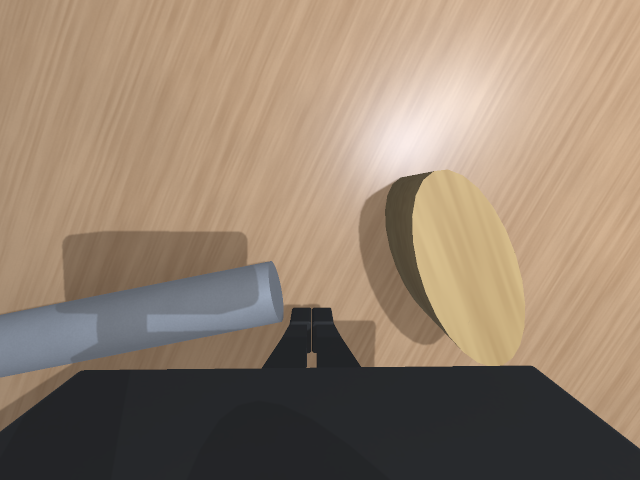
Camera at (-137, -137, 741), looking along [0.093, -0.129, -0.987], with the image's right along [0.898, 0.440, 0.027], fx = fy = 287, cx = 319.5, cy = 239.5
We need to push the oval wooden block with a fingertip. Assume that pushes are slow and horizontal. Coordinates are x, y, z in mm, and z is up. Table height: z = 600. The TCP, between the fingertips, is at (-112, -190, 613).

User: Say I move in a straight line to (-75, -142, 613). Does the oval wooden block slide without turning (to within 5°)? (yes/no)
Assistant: yes
